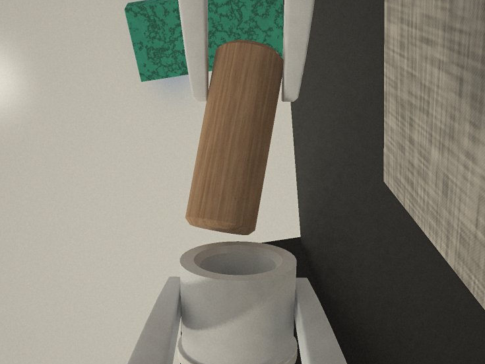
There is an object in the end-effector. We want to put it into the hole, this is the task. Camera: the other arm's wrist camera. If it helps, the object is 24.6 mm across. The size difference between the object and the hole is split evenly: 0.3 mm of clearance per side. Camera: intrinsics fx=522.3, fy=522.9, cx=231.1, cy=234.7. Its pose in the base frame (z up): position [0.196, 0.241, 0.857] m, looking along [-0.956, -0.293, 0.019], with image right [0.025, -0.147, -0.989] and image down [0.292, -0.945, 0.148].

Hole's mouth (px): (238,258)
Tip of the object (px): (219,229)
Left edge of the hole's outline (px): (199,258)
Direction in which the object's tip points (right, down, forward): [-0.17, 0.98, -0.06]
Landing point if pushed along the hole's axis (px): (219,248)
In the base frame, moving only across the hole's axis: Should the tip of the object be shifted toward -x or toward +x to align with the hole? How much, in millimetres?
11.4 mm +x
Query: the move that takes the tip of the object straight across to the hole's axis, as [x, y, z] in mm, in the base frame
[11.4, -0.9, -6.1]
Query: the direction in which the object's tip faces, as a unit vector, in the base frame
[0.34, -0.88, 0.32]
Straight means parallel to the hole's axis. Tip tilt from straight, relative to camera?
21° toward the camera.
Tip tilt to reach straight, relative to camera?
21° away from the camera.
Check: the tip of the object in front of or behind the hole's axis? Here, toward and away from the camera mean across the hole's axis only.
Behind
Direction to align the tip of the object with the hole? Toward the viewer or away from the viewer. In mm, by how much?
11.2 mm toward
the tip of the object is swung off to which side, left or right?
left
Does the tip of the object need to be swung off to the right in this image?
Yes.
